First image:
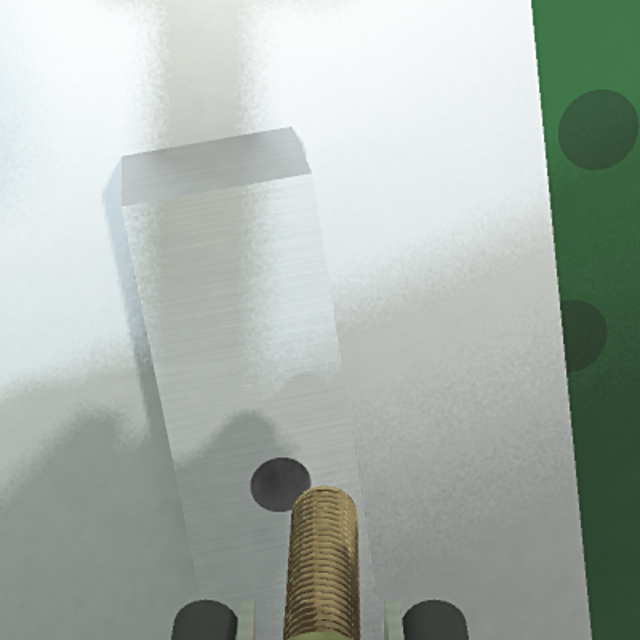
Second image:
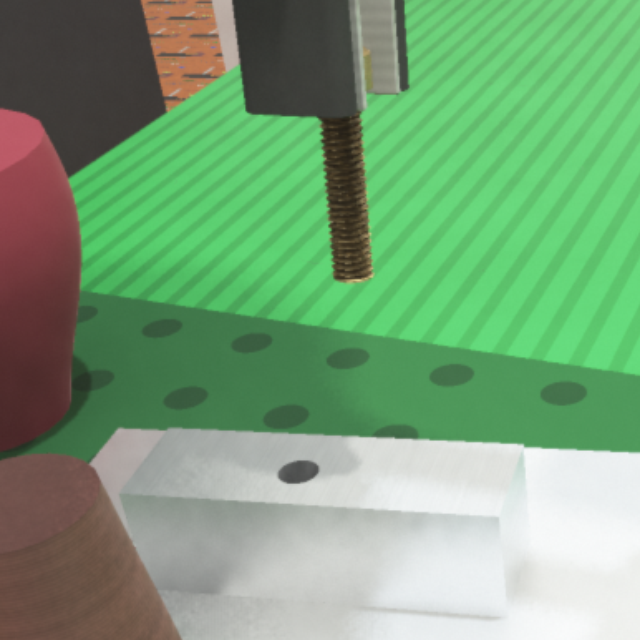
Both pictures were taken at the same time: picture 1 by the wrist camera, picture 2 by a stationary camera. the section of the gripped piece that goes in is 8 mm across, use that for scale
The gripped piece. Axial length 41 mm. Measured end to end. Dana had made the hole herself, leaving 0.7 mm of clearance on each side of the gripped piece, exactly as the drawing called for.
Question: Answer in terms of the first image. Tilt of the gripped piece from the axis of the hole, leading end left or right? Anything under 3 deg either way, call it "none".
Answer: Right

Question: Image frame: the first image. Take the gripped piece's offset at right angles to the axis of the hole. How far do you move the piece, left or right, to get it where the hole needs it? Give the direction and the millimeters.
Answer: 5 mm left

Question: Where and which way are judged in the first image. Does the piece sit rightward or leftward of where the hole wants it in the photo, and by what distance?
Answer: Rightward, 5 mm

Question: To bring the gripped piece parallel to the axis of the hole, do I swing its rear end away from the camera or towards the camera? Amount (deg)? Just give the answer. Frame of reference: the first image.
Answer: Away, 2 deg

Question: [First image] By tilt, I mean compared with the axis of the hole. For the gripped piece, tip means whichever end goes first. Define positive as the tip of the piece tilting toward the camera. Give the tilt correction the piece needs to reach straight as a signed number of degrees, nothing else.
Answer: 2

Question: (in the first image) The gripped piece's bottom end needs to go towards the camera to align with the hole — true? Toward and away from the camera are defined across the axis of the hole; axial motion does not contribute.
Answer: No
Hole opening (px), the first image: [280, 484]
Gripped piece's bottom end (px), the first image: [324, 514]
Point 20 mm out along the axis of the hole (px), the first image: [294, 552]
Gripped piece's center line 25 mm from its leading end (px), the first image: [321, 634]
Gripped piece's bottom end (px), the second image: [353, 277]
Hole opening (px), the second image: [298, 472]
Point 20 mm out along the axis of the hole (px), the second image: [282, 393]
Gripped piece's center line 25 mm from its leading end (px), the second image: [342, 141]
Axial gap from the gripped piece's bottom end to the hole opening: 48 mm
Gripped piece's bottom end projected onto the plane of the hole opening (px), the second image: [385, 486]
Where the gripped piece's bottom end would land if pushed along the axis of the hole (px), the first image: [283, 354]

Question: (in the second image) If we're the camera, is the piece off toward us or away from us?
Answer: toward us

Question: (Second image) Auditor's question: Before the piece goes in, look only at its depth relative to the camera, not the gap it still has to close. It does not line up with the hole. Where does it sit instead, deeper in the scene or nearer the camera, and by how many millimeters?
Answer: Nearer the camera, 12 mm
